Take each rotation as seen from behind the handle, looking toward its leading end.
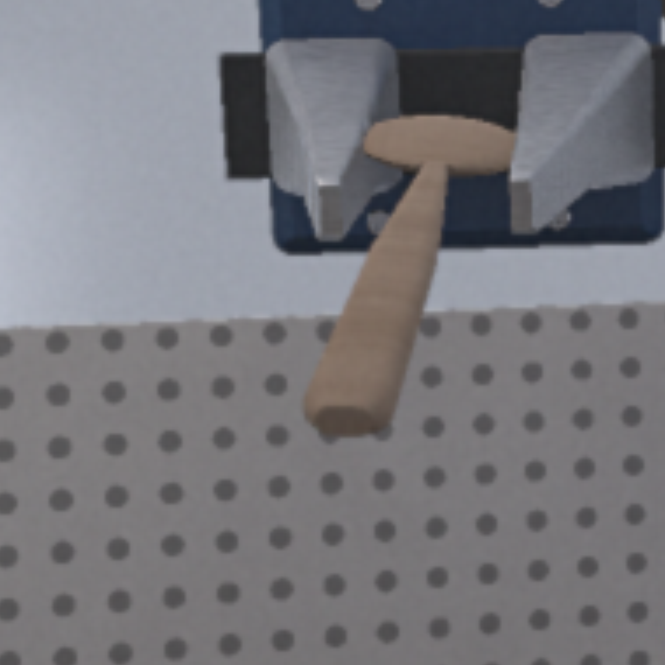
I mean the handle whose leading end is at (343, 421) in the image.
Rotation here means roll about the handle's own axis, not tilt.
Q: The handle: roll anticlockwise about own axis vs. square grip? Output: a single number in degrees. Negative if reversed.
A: 6
